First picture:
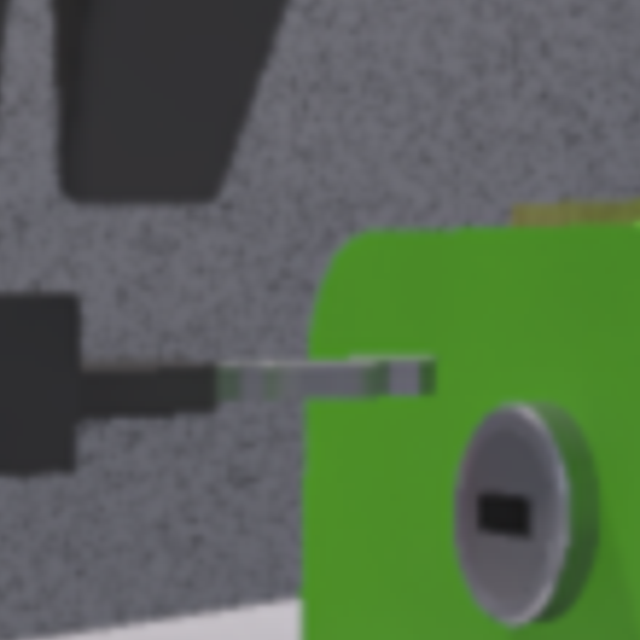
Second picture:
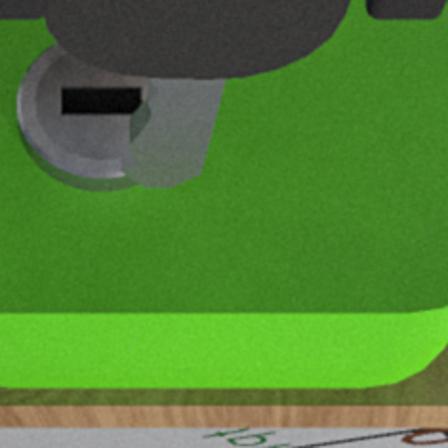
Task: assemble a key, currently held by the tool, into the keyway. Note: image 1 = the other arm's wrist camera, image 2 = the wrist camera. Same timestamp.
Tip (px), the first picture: [430, 375]
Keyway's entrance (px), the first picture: [505, 514]
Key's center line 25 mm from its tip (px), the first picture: [143, 386]
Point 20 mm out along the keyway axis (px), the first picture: [282, 524]
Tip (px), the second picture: [157, 175]
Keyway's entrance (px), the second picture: [101, 101]
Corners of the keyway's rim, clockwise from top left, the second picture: [60, 86], [142, 86], [142, 115], [60, 115]
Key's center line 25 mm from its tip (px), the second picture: [186, 28]
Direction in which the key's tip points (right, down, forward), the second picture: [-0.05, 0.35, 0.94]
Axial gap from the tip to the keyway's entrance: 4.2 mm
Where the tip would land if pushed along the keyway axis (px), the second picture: [155, 195]
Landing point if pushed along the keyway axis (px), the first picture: [476, 374]
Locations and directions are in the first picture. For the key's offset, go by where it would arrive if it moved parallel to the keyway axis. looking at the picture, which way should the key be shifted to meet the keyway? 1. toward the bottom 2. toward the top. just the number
1
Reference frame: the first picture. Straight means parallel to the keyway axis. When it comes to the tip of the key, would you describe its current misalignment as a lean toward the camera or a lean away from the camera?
Toward
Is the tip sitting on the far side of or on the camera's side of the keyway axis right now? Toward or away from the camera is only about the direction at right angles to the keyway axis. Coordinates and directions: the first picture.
Far side
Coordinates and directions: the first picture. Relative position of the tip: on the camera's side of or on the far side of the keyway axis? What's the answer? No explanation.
Far side
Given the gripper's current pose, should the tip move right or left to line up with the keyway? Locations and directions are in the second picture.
Left
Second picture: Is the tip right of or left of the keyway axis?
Right
